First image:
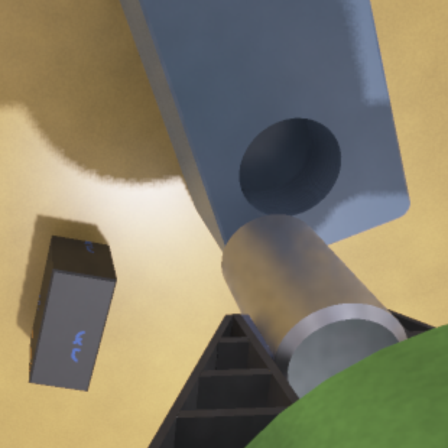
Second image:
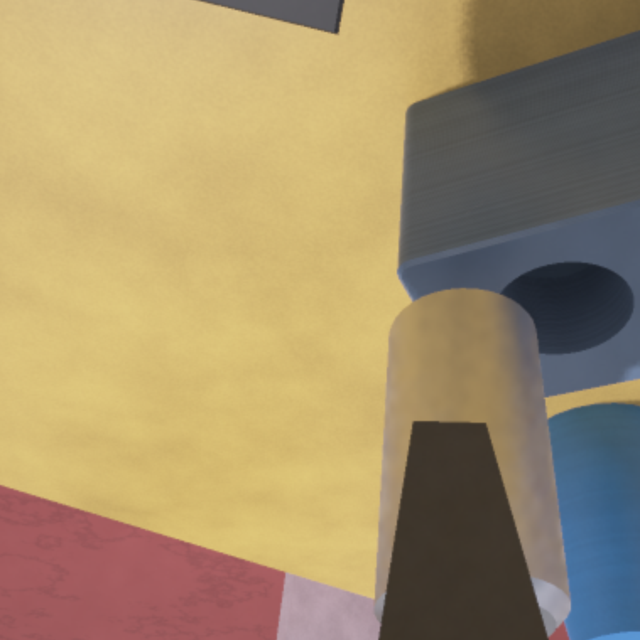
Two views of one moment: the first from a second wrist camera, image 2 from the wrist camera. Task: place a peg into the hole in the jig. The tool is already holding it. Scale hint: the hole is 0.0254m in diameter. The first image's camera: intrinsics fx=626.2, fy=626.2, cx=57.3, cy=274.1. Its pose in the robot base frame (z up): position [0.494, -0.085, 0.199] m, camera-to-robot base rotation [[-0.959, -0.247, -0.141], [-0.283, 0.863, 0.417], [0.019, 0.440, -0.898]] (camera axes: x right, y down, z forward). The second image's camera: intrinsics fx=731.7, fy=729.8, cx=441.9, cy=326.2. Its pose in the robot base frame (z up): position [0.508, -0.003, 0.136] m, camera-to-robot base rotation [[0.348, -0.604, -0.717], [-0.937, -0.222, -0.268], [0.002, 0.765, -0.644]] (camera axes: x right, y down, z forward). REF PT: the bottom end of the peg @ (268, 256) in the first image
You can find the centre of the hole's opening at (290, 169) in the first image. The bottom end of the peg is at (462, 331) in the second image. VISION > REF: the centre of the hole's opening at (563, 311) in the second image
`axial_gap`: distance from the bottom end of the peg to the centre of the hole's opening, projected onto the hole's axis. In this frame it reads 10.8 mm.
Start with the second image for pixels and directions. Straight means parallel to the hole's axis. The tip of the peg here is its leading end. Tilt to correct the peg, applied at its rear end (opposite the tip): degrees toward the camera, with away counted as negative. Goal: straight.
-2°

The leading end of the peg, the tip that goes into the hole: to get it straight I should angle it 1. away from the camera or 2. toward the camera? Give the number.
2

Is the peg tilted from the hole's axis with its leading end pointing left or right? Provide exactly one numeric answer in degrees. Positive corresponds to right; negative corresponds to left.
-1

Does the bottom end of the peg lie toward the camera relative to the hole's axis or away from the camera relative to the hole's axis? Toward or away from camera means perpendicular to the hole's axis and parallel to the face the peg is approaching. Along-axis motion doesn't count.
Toward

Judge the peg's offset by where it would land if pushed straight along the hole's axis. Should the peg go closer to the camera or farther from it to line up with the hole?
Farther
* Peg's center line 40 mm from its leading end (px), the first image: (327, 343)
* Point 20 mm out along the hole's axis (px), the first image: (321, 195)
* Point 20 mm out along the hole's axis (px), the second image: (576, 403)
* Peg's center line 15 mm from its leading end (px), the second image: (464, 405)
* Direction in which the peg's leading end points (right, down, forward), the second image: [-0.01, -0.74, 0.67]
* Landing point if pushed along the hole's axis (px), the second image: (461, 283)
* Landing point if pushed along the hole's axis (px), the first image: (255, 239)

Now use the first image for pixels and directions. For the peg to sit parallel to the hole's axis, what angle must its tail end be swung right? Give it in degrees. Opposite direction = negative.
2
